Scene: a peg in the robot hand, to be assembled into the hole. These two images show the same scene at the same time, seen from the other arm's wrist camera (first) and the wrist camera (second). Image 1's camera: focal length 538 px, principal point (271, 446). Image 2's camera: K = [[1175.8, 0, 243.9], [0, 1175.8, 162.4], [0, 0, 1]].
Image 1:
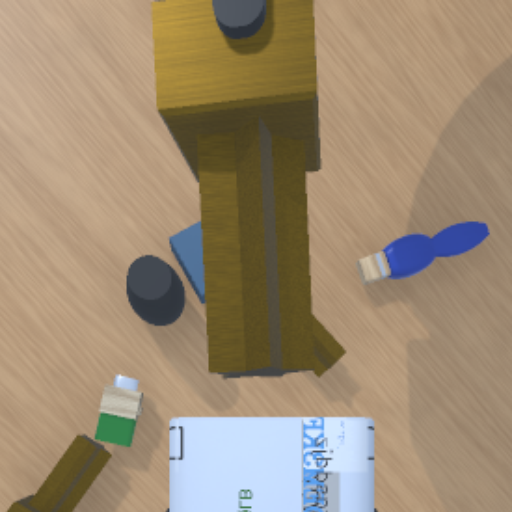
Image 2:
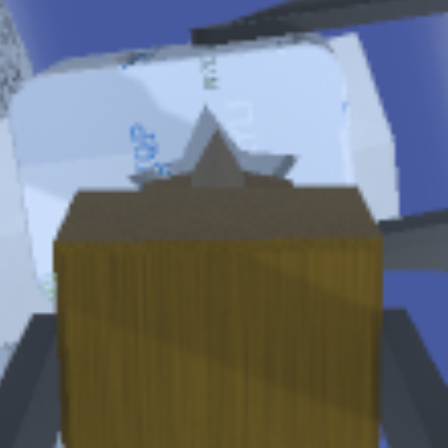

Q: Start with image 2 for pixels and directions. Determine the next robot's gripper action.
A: Swing the peg's tail end 3 degrees to the left and 2 degrees toward the top of the picture, pivoting on its leading end. Turn it 7 degrees anticlockwise, as seen from its tail end. Then slide it straight in.
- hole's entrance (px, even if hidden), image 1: (257, 423)
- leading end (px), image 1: (259, 373)
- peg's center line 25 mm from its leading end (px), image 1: (254, 265)
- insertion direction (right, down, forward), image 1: [0.00, 1.00, -0.01]
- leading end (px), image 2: (218, 204)
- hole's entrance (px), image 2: (216, 194)
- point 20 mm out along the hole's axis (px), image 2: (210, 221)
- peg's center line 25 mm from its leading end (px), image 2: (218, 250)
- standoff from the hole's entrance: 11.8 mm
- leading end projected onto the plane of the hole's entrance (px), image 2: (221, 190)
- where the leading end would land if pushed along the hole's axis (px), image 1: (259, 423)

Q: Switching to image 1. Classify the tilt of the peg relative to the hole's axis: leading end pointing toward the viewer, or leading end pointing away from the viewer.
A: away

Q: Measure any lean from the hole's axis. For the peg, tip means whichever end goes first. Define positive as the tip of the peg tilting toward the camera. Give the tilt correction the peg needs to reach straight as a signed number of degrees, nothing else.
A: 3
